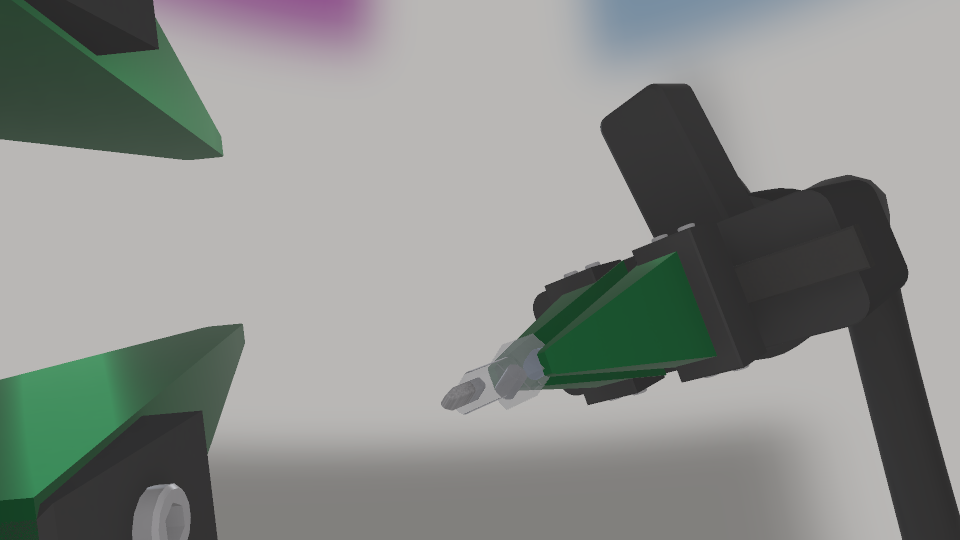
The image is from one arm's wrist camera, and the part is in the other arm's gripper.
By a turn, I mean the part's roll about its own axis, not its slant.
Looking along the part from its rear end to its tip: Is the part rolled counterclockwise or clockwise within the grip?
Clockwise
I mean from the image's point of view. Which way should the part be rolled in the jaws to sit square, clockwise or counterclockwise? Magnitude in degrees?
31.4° clockwise
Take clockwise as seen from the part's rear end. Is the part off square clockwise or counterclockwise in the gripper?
Clockwise
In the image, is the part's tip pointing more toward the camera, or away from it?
Toward
